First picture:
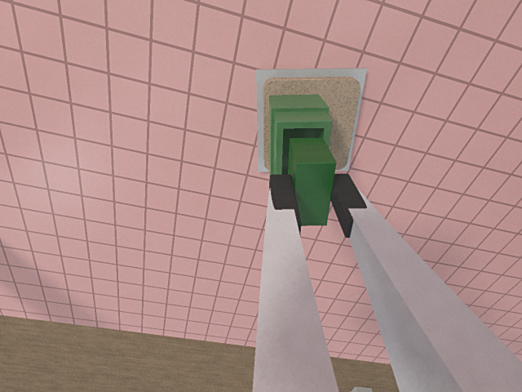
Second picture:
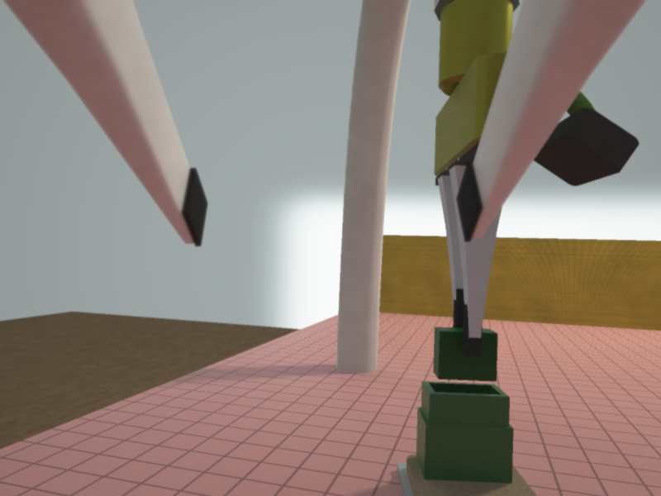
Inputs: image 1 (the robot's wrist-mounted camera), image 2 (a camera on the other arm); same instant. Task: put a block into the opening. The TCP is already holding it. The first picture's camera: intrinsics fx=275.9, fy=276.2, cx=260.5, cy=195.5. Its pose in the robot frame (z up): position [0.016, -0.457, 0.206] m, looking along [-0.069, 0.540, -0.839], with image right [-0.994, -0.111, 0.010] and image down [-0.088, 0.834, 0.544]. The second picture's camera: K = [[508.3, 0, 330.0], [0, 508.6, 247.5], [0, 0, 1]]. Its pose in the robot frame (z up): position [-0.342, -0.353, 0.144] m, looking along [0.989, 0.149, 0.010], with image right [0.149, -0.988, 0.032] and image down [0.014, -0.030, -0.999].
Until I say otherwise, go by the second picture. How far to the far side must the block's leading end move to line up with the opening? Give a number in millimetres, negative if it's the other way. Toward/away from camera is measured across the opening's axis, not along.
0
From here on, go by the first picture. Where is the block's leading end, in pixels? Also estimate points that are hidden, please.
[303, 167]
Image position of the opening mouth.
[301, 161]
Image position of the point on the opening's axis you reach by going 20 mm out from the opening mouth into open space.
[306, 179]
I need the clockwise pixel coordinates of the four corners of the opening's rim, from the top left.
[283, 128], [324, 127], [317, 190], [281, 191]
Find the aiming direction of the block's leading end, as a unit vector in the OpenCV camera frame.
[-0.01, -0.54, 0.84]
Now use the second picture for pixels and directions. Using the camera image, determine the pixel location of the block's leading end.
[463, 377]
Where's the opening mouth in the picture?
[463, 388]
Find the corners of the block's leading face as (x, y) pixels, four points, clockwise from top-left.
[433, 372], [487, 374], [495, 381], [438, 379]
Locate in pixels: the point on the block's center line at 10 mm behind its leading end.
[464, 360]
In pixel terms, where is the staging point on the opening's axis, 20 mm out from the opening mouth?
[464, 356]
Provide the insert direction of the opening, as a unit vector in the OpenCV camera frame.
[-0.03, 1.00, -0.01]
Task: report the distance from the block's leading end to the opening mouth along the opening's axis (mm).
7
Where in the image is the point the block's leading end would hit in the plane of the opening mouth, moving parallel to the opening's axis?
[463, 388]
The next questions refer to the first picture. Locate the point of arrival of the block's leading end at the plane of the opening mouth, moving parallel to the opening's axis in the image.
[302, 162]
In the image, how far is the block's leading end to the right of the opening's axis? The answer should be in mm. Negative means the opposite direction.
0
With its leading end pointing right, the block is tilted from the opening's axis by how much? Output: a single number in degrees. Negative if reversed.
0
